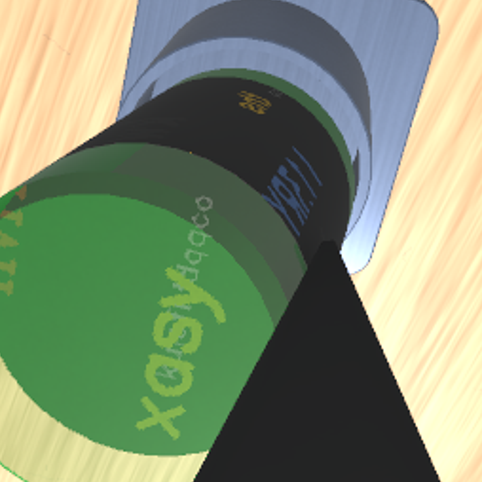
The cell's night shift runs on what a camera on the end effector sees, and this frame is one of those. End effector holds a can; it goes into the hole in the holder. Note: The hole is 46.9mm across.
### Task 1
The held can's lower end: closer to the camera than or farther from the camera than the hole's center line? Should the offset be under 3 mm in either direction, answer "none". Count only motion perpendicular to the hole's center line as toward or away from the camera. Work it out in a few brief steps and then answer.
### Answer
Leading end at (241, 181), hole at (241, 166)
Gap along the axis ≈ 3.4 mm
Pushed straight in, it lands at (243, 175)
Its miss has a component of 7.9 px farther from the camera
Scale that way ≈ 4.72 px/mm
Offset = 7.9 / 4.72 = 1.7 mm
Final answer: none
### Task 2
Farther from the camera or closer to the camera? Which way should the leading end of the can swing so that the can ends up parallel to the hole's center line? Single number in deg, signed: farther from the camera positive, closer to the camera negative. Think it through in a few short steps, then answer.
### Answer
If it were straight, the can would be seen about 21° from end-on
It's seen about 19° from end-on
Its back end leans 21 - 19 = 2° closer to the camera, so its leading end points farther from the camera
Final answer: -2
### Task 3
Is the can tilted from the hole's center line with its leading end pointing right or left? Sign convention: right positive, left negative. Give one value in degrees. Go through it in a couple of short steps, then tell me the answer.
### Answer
Leading end at (241, 181)
50 mm back along its center line: (175, 270)
If it were straight, that would be at (204, 297)
The difference has a component of 36.0 px left
At about 6.86 px/mm, that's 36.0 / 6.86 = 5.2 mm
Its back end leans asin(5.2 / 50) = 6° that way, so its leading end points right
Final answer: 6
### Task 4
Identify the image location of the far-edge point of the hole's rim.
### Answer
(209, 267)
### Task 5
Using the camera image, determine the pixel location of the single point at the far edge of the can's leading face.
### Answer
(211, 272)
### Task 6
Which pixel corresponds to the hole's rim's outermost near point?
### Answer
(277, 56)
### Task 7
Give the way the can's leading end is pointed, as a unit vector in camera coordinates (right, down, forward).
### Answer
[0.06, -0.32, 0.95]
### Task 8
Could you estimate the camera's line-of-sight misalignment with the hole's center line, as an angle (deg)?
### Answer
20°
